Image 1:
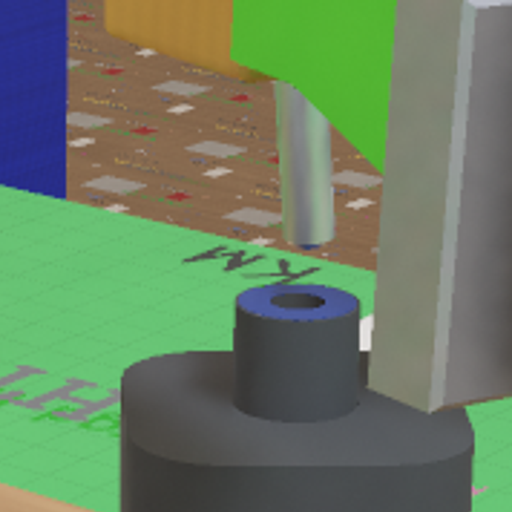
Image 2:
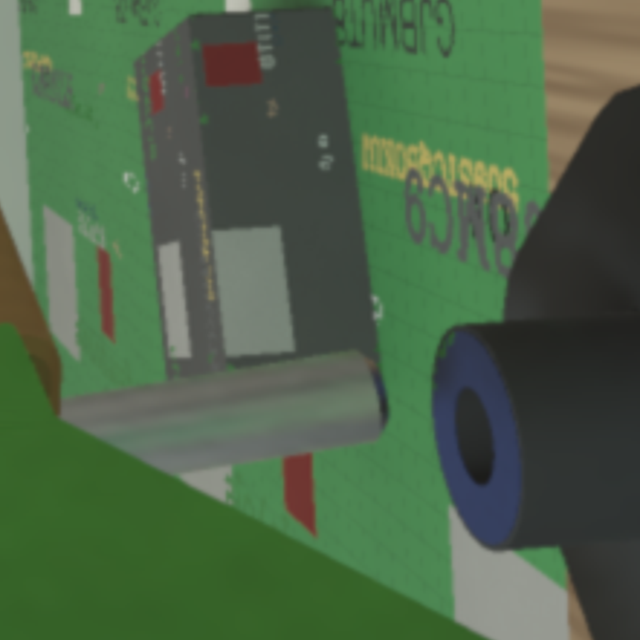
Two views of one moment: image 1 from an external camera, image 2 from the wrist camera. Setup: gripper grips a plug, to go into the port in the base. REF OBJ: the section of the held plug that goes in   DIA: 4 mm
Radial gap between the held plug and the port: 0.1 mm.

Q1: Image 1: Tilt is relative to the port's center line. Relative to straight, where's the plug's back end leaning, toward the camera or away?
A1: It's leaning toward the camera.
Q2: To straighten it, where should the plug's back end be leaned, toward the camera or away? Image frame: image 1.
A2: It should be leaned away from the camera.
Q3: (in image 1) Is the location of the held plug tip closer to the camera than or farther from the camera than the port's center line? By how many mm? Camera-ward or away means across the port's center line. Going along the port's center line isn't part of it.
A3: Farther, 2 mm
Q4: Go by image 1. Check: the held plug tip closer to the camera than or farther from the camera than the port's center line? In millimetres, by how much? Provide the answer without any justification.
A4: Farther, 2 mm
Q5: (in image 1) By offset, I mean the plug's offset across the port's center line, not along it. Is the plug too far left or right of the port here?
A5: right
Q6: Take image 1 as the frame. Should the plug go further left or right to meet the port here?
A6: left
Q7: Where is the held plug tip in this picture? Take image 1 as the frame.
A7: [309, 243]
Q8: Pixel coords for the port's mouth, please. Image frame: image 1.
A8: [297, 301]
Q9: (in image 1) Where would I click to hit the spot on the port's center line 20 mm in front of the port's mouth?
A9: [305, 45]
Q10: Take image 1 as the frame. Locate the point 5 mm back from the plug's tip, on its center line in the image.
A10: [306, 181]
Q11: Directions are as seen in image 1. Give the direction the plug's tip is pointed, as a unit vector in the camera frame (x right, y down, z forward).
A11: [0.06, 0.89, 0.45]
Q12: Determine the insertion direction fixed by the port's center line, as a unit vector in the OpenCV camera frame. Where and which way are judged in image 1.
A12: [-0.02, 0.92, 0.39]
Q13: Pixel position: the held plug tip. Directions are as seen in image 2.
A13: [377, 393]
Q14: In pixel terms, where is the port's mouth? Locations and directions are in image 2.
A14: [474, 436]
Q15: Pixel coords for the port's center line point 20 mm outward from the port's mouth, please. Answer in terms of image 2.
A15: [25, 470]
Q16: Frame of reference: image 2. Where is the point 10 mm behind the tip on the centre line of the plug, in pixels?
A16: [155, 430]
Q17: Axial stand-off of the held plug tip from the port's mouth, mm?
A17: 4 mm
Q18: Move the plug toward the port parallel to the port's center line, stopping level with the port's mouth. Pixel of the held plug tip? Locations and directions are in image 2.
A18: [467, 386]
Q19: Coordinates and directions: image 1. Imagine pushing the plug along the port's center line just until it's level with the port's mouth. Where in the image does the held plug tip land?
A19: [308, 294]
